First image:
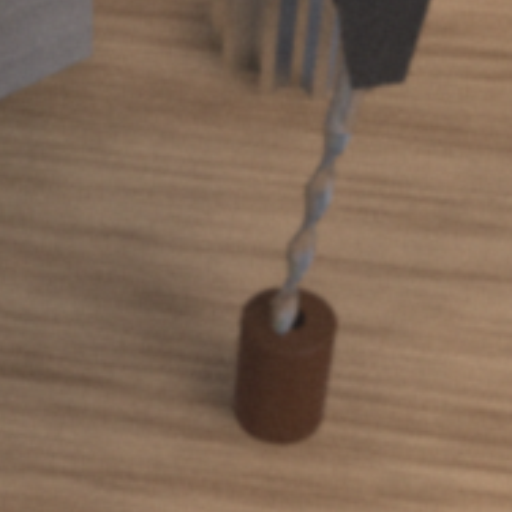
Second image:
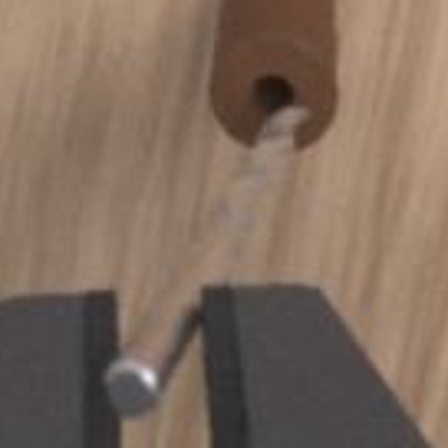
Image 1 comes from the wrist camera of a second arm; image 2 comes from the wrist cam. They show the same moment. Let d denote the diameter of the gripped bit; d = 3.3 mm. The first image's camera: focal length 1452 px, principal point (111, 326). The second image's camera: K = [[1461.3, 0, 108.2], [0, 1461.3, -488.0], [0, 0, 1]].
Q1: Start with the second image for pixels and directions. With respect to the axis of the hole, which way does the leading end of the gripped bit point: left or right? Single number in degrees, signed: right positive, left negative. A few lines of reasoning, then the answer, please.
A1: Leading end at (292, 115)
30 mm back along its center line: (209, 256)
If it were straight, that would be at (285, 345)
The difference has a component of 79.2 px left
At about 14.55 px/mm, that's 79.2 / 14.55 = 5.4 mm
Its back end leans asin(5.4 / 30) = 10° that way, so its leading end points right
So: +10

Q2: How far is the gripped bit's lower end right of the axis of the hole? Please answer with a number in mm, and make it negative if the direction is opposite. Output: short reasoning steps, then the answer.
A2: Leading end at (292, 115), hole at (272, 95)
Gap along the axis ≈ 0.4 mm
Pushed straight in, it lands at (292, 113)
Its miss has a component of 20.2 px right
Scale that way ≈ 11.3 px/mm
Offset = 20.2 / 11.3 = 1.8 mm
So: +1.8

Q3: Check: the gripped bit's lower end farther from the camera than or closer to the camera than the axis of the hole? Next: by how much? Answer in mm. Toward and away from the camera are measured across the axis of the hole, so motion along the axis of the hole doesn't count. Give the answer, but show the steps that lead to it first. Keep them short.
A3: The second image: leading end at (292, 115), hole at (272, 95)
The first image: leading end at (277, 326), hole at (289, 317)
Let g be the gap along the axis, d the offset away from the second image's camera, and s the offset to the right in the second image
s ≈ 1.8 mm
In the second image it looks 1.5 mm out along the axis: 0.48 g + 0.88 d - 0.01 s = 1.5
In the first image it looks -1.1 mm out along the axis: 0.7 g - 0.1 d - 0.71 s = -1.1
Solving: g = 0.5 mm, d = 1.5 mm
So: Farther, 1.5 mm

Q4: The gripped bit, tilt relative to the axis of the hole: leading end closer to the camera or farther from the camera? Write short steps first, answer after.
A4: Leading end at (292, 115)
30 mm back along its center line: (209, 256)
If it were straight, that would be at (285, 345)
The difference has a component of 70.7 px closer to the camera
At about 13.32 px/mm, that's 70.7 / 13.32 = 5.3 mm
Its back end leans asin(5.3 / 30) = 10° that way, so its leading end points farther from the camera
So: Farther
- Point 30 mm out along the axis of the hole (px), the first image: (312, 119)
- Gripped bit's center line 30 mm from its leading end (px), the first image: (345, 103)
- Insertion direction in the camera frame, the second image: [0.14, -0.12, 0.98]
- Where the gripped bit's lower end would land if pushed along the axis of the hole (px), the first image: (277, 328)
